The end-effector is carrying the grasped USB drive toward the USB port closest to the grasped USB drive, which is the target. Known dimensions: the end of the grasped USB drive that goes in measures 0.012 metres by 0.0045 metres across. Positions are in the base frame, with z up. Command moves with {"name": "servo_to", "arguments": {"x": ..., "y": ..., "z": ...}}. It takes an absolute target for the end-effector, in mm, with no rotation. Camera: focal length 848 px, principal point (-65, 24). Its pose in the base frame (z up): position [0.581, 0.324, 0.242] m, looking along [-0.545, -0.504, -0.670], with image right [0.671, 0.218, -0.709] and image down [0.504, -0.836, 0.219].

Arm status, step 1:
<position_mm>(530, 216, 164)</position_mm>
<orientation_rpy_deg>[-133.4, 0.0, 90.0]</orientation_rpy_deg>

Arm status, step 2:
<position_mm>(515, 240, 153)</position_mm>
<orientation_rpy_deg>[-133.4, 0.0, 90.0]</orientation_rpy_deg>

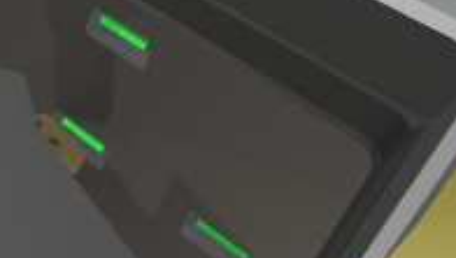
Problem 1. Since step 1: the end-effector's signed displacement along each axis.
(-15, 24, -11)
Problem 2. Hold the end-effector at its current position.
{"name": "servo_to", "arguments": {"x": 515, "y": 240, "z": 153}}
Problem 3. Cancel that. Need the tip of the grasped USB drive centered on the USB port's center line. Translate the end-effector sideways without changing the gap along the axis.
{"name": "servo_to", "arguments": {"x": 515, "y": 239, "z": 153}}
